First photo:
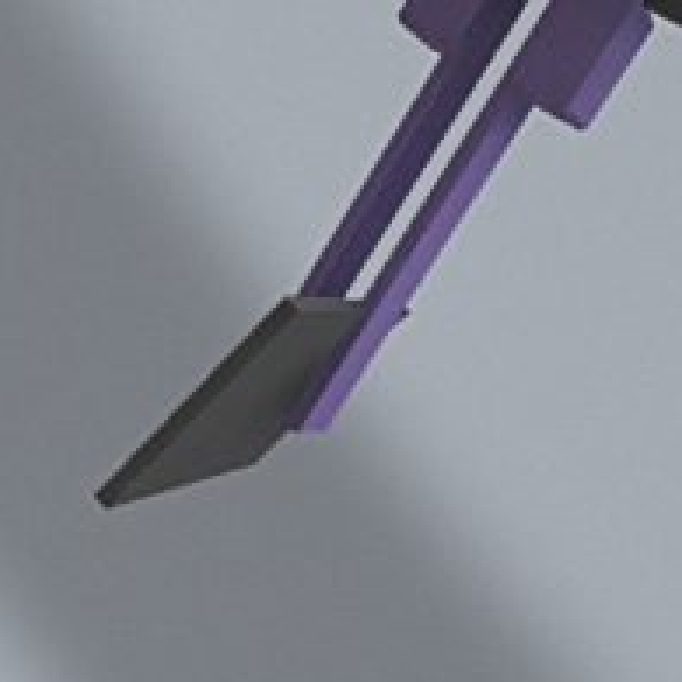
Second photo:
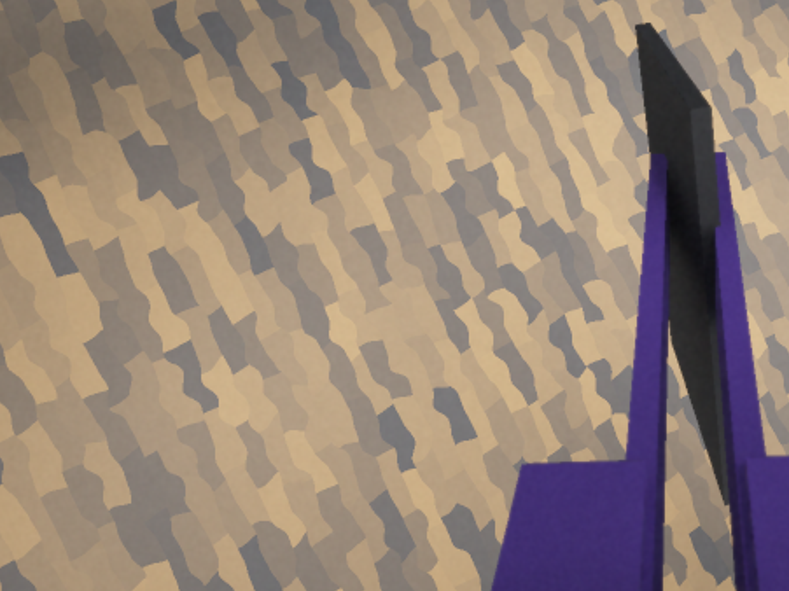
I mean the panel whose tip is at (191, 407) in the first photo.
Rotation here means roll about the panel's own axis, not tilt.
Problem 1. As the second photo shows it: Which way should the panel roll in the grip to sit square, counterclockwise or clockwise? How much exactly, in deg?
14 deg clockwise
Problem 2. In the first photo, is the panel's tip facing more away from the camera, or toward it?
Toward
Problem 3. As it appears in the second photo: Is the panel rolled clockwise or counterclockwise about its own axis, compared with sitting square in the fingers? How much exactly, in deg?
14 deg counterclockwise
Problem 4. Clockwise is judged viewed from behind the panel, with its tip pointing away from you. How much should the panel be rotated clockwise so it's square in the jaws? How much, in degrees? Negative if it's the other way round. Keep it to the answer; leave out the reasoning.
+14
